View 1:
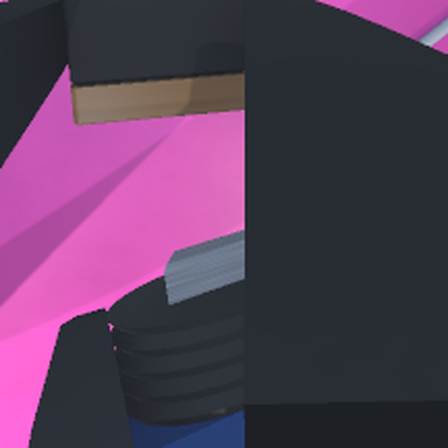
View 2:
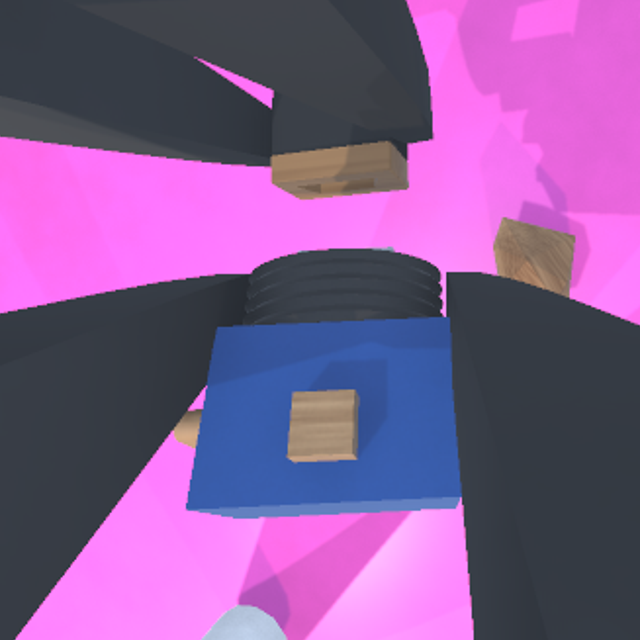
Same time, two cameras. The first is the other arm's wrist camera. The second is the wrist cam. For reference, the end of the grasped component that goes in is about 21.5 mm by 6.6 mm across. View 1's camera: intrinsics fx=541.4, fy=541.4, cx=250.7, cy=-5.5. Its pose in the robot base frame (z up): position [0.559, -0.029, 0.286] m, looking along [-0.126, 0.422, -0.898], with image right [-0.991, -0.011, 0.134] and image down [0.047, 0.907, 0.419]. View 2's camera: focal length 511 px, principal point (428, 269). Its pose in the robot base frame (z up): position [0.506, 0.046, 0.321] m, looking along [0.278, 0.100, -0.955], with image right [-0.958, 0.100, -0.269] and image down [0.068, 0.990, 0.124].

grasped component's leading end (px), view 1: (216, 243)
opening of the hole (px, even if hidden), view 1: (163, 101)
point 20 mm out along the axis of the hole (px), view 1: (168, 193)
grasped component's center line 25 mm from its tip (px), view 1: (241, 391)
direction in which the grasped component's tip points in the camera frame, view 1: [-0.18, -0.97, 0.14]
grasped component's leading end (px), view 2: (347, 256)
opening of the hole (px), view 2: (341, 186)
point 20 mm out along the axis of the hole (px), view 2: (341, 261)
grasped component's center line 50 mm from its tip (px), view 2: (337, 501)
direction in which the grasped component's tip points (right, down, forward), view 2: [-0.04, -0.87, 0.49]
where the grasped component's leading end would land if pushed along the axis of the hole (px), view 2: (347, 162)
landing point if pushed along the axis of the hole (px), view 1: (212, 130)

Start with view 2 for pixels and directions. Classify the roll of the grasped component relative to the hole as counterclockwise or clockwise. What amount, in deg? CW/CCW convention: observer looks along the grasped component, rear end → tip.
clockwise, 14°

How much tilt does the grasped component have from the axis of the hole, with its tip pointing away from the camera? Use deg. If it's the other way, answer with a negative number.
20

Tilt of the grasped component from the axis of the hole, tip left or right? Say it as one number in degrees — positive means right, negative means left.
2

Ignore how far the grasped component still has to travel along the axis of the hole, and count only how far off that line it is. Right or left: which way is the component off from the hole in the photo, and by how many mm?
Right, 1.3 mm

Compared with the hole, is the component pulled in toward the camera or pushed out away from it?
Pulled in

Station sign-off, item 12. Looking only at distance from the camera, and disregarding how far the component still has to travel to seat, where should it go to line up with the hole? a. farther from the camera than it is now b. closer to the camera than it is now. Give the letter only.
a
